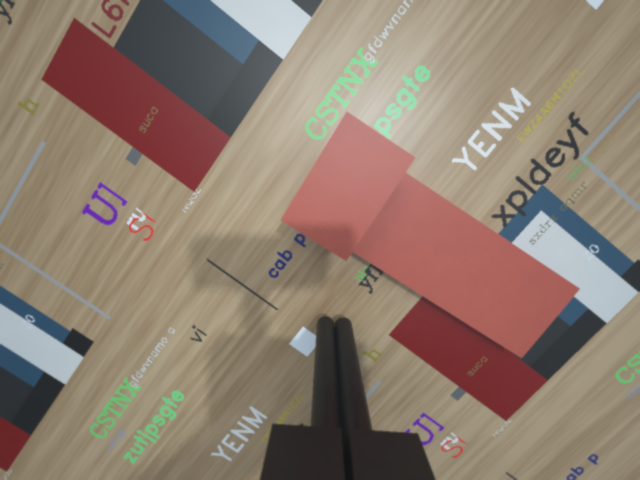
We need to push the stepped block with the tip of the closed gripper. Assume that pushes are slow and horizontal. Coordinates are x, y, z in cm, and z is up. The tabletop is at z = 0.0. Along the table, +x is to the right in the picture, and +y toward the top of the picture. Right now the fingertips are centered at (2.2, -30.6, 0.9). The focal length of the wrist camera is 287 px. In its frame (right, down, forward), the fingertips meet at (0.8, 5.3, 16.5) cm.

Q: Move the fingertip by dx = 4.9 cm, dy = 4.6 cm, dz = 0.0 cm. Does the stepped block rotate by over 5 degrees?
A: Yes

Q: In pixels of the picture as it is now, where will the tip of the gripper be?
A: (424, 254)

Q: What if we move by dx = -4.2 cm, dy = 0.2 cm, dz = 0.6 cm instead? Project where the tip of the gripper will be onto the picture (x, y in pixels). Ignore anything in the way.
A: (257, 333)
